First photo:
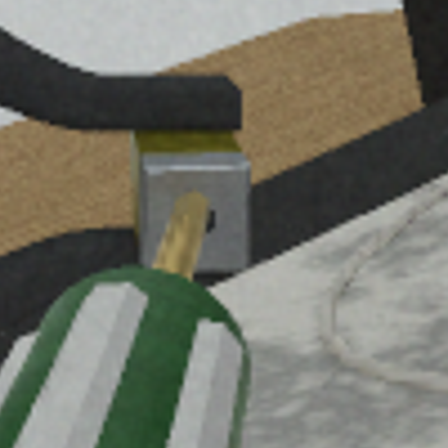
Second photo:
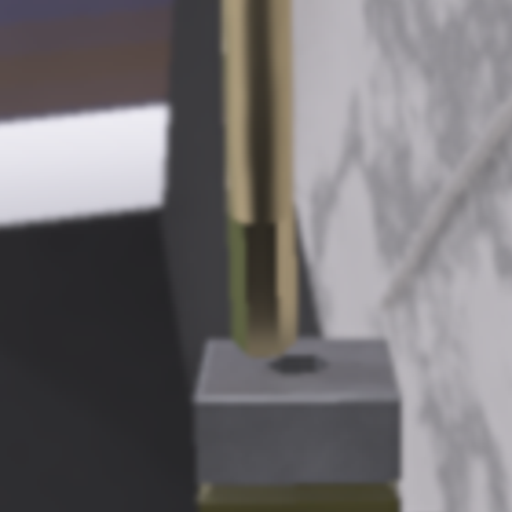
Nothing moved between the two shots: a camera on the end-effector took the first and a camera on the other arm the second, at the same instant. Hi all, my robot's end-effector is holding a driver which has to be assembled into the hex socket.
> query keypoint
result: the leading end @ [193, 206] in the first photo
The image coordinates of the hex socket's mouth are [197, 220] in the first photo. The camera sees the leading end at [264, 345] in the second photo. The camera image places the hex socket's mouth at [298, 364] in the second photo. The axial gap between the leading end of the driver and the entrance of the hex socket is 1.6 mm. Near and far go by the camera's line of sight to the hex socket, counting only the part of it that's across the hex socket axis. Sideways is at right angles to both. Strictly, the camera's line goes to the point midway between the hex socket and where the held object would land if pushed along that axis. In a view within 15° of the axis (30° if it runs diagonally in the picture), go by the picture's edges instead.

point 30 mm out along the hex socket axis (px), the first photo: [231, 308]
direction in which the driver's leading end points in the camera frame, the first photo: [0.19, -0.19, 0.96]
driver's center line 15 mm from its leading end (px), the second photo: [260, 137]
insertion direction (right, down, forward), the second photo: [0.01, 0.99, 0.12]
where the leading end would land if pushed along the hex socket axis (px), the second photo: [265, 368]
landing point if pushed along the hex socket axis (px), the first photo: [191, 202]

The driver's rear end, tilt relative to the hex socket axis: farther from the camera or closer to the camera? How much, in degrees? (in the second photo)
12° closer

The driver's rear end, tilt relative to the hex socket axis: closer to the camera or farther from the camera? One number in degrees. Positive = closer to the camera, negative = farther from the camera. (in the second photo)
12

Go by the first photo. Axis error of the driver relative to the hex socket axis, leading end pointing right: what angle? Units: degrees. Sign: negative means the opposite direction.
11

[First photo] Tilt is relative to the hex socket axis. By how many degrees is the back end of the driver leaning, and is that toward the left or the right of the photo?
11°, toward the left.
